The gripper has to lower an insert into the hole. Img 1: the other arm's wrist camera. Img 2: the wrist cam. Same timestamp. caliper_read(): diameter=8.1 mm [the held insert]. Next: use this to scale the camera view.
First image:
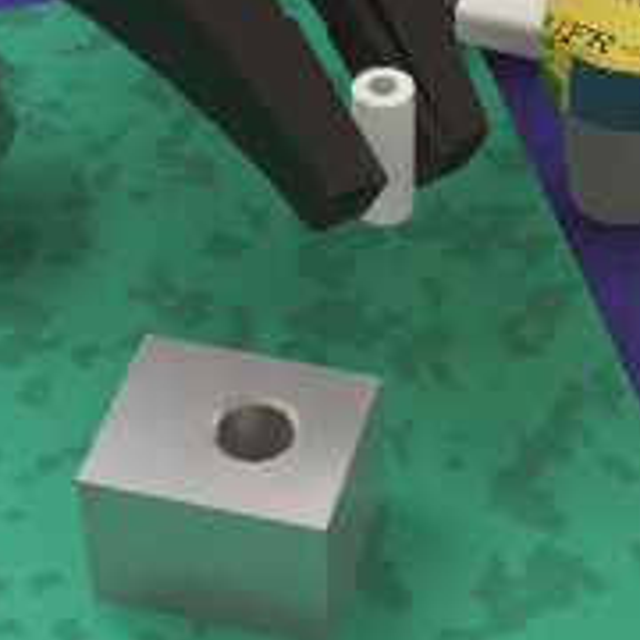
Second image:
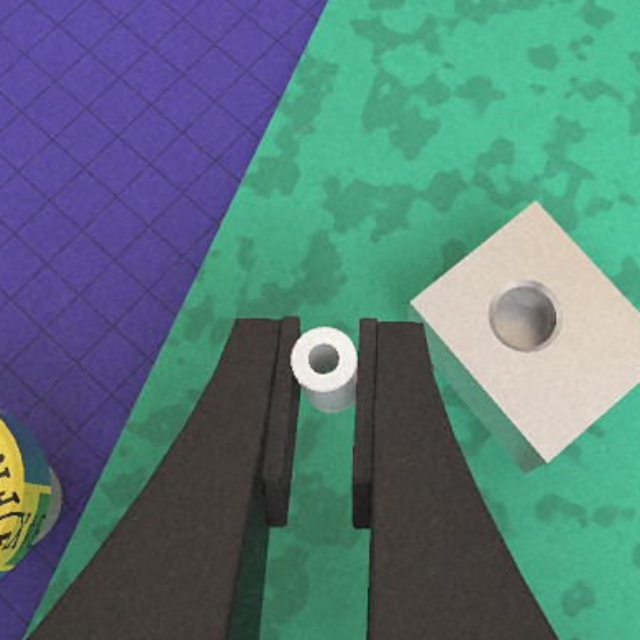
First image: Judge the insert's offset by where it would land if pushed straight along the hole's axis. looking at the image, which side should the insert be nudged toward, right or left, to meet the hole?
left
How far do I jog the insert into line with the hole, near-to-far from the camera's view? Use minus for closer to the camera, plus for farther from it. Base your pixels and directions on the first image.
-28 mm
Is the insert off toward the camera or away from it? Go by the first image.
away
